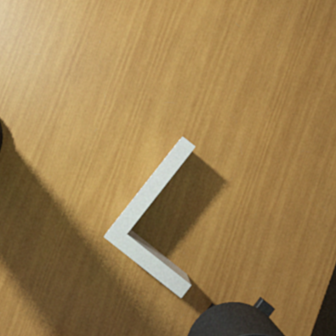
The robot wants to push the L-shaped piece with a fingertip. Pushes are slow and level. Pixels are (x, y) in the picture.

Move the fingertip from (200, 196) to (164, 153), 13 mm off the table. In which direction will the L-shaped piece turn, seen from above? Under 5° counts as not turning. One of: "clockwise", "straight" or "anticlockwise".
anticlockwise
